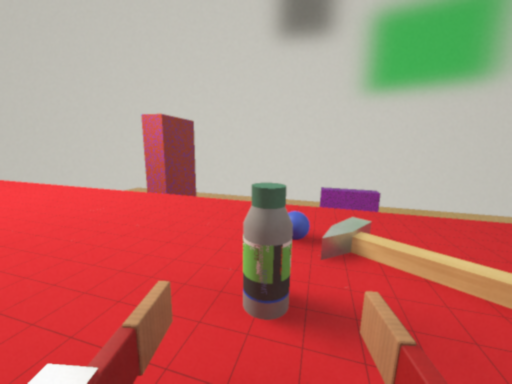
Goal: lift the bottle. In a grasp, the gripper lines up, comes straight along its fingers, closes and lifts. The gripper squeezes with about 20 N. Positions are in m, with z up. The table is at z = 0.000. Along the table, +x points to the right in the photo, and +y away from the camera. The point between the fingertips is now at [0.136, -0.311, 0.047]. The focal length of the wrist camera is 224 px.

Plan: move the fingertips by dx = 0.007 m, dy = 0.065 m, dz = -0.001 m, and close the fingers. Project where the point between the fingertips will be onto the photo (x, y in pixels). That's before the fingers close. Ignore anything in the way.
[269, 254]

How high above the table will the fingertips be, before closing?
0.046 m

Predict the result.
It's held firmly, and lifts cleanly.

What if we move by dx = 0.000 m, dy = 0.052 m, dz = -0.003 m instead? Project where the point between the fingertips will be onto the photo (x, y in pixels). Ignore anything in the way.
[262, 264]

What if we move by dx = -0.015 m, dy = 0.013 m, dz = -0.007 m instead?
[239, 301]

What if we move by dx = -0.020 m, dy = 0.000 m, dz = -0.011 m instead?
[229, 323]

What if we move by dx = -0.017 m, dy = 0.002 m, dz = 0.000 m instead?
[234, 303]

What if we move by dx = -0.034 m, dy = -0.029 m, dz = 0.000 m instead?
[189, 351]

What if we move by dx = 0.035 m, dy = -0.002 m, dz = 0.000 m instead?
[328, 309]

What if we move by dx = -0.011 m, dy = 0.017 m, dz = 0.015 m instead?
[247, 266]

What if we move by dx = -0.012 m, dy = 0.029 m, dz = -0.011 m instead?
[244, 292]
